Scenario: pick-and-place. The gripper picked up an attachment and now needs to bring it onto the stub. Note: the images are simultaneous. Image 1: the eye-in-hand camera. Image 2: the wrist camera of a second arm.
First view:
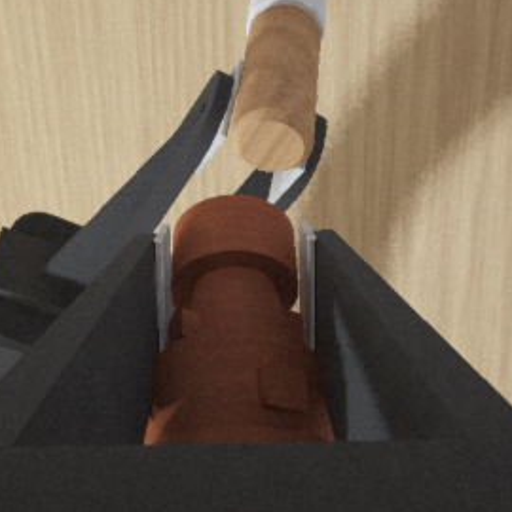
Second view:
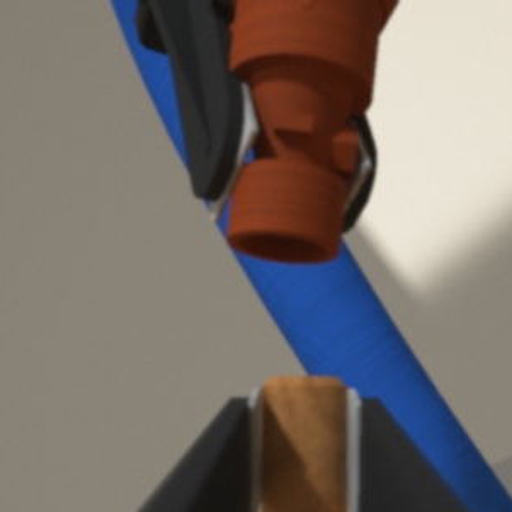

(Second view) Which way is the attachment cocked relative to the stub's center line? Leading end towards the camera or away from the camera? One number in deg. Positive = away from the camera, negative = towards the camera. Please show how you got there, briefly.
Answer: Leading end at (282, 249)
50 mm back along its center line: (308, 21)
If it were straight, that would be at (282, 12)
The difference has a component of 7.0 px away from the camera
At about 2.54 px/mm, that's 7.0 / 2.54 = 2.8 mm
Its rear end leans asin(2.8 / 50) = 3° that way, so its leading end points towards the camera
=> -3
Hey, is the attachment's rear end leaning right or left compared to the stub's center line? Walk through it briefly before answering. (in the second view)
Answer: Leading end at (282, 249)
50 mm back along its center line: (308, 21)
If it were straight, that would be at (282, 12)
The difference has a component of 25.9 px right
At about 4.7 px/mm, that's 25.9 / 4.7 = 5.5 mm
Its rear end leans asin(5.5 / 50) = 6° that way, so its leading end points left
=> right
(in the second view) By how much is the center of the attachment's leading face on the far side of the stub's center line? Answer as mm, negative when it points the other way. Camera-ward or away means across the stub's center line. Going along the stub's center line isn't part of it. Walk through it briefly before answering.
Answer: The second view: leading end at (282, 249), stub at (304, 377)
The first view: leading end at (233, 236), stub at (271, 147)
Let g be the gap along the axis, d the offset away from the second view's camera, and s the offset to the right in the second view
s ≈ -4.6 mm
In the second view it looks 26.9 mm out along the axis: 1.0 g - 0.05 d = 26.9
In the first view it looks 18.3 mm out along the axis: 0.66 g - 0.7 d + 0.26 s = 18.3
Solving: g = 26.8 mm, d = -2.6 mm
=> -2.6
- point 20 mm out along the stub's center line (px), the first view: (263, 212)
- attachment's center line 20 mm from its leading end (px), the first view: (235, 317)
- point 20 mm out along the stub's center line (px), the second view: (304, 284)
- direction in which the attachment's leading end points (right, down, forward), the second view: [-0.11, 0.99, -0.06]
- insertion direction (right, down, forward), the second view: [0.00, 1.00, -0.01]
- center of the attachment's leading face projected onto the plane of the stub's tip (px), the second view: (282, 376)
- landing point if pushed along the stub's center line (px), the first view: (246, 147)
